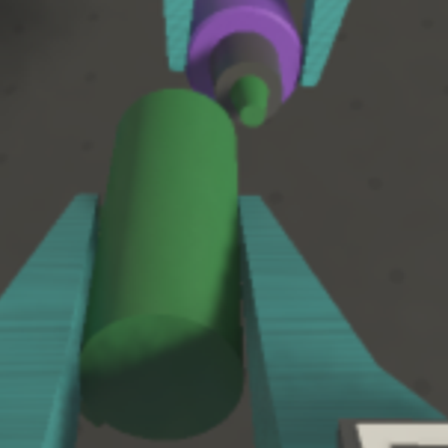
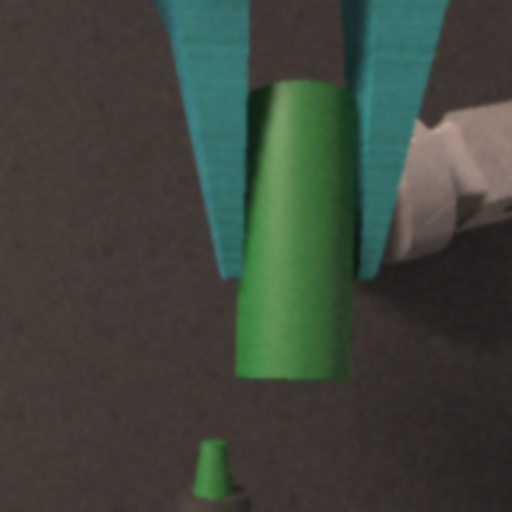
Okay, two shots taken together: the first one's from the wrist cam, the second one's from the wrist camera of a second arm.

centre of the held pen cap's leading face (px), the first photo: (175,139)
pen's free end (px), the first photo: (252,115)
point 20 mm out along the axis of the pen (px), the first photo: (267,199)
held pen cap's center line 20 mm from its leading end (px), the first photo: (168,251)
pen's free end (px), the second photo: (213,442)
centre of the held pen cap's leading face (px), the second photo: (292,380)
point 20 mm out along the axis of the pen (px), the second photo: (213,287)
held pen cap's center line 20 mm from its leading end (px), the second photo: (296,226)
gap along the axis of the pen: 8.1 mm
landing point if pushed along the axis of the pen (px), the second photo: (291,442)
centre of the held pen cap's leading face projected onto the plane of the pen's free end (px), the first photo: (175,109)
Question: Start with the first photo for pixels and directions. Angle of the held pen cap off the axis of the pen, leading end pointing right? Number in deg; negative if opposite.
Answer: 2.7
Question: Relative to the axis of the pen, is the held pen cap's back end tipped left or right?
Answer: left
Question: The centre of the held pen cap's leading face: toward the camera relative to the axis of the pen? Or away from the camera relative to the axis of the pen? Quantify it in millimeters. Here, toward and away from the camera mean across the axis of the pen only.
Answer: 1.8 mm toward
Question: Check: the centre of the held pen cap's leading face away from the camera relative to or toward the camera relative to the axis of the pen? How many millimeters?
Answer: 1.8 mm toward
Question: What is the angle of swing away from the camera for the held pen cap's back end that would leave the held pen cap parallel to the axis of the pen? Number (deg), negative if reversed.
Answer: -5.8
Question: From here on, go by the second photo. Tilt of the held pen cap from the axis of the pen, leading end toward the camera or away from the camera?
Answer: toward
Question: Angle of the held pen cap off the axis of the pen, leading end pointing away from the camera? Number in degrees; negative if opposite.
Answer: -6.3
